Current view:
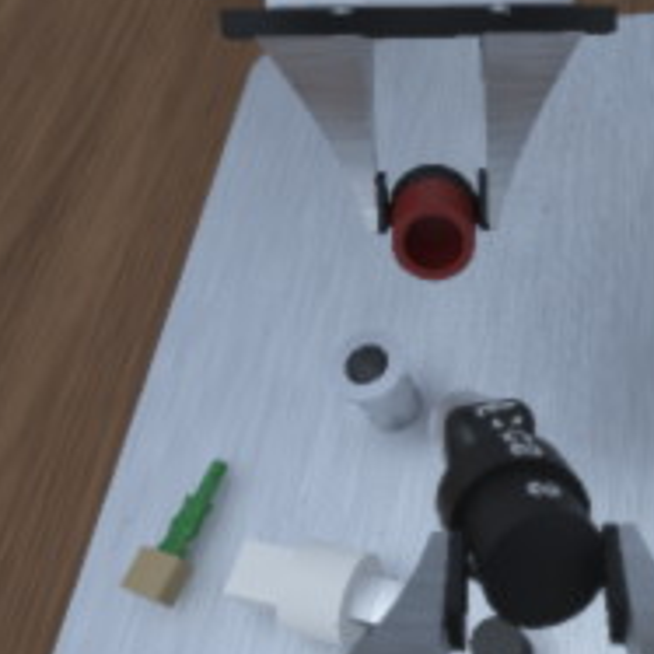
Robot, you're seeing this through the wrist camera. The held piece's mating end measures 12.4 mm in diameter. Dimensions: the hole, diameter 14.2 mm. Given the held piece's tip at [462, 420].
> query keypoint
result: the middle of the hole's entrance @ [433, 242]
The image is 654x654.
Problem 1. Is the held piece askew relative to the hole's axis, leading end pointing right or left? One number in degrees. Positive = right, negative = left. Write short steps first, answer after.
Leading end at [462, 420]
50 mm back along its center line: [538, 557]
If it were straight, that would be at [469, 626]
The difference has a component of 68.5 px right
At about 7.41 px/mm, that's 68.5 / 7.41 = 9.2 mm
Its back end leans asin(9.2 / 50) = 11° that way, so its leading end points left
So: -11

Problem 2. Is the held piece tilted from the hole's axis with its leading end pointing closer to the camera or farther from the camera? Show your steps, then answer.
Leading end at [462, 420]
50 mm back along its center line: [538, 557]
If it were straight, that would be at [469, 626]
The difference has a component of 56.2 px closer to the camera
At about 5.44 px/mm, that's 56.2 / 5.44 = 10.3 mm
Its back end leans asin(10.3 / 50) = 12° that way, so its leading end points farther from the camera
So: Farther

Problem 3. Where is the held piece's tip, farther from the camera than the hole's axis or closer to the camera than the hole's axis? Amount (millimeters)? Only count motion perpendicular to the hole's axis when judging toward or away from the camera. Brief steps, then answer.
Leading end at [462, 420], hole at [433, 242]
Gap along the axis ≈ 60.2 mm
Pushed straight in, it lands at [457, 277]
Its miss has a component of 34.5 px farther from the camera
Scale that way ≈ 3.9 px/mm
Offset = 34.5 / 3.9 = 8.8 mm
So: 8.8 mm farther
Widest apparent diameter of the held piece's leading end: 65 px
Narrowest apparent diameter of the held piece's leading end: 58 px
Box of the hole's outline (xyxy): [402, 214, 463, 270]
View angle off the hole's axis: 23°
